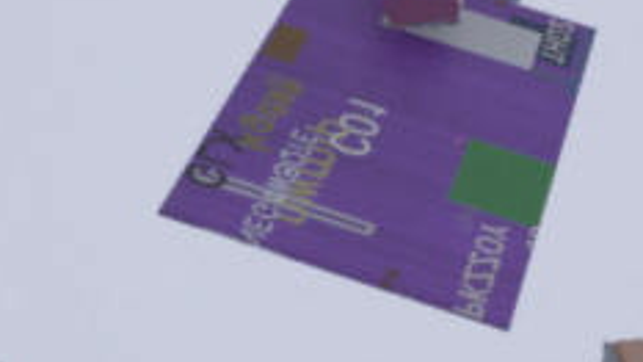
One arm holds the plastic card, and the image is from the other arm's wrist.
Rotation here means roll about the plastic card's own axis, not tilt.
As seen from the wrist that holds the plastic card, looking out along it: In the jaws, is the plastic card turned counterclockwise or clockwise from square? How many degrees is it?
20° counterclockwise
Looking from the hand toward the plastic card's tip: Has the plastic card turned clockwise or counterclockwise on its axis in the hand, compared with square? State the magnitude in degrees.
20° counterclockwise
